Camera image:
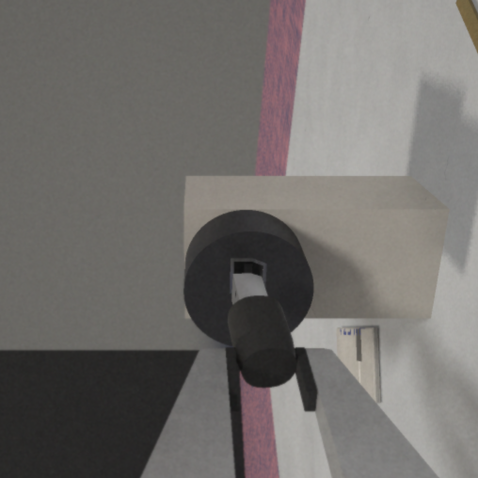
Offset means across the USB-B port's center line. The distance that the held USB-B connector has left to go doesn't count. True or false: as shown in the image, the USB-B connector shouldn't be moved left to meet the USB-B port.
True
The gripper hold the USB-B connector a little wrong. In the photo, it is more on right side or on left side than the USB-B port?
Left side
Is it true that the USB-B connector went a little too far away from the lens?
No
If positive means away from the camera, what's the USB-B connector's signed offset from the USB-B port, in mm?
-1.9 mm
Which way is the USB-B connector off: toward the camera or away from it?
Toward the camera, 1.9 mm.
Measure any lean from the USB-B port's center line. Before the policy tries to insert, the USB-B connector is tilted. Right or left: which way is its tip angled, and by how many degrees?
Left, 4 degrees
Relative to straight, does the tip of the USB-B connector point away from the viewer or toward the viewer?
toward
